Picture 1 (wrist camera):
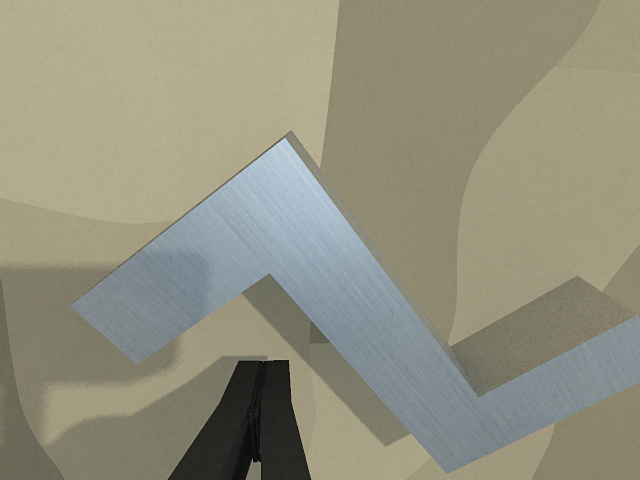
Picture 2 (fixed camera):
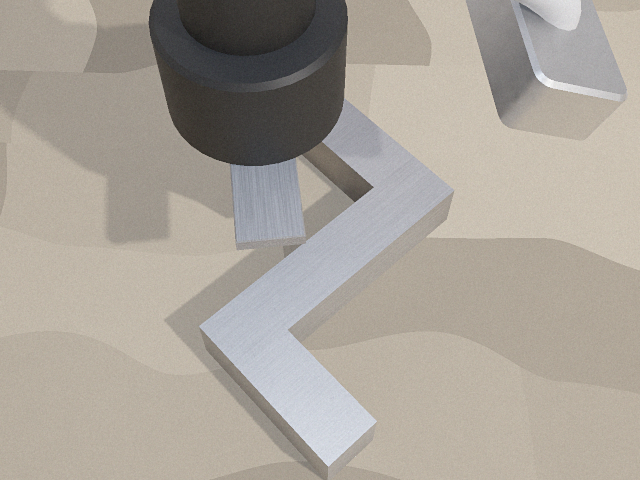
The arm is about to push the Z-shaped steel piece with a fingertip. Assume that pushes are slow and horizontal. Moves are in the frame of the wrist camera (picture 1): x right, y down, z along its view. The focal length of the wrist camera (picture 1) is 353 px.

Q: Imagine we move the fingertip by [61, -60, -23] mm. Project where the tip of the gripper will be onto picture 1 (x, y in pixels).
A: [470, 200]

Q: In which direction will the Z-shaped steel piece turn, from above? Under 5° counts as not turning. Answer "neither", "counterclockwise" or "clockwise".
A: clockwise

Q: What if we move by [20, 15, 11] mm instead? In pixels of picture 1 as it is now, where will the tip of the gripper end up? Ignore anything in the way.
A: [323, 411]
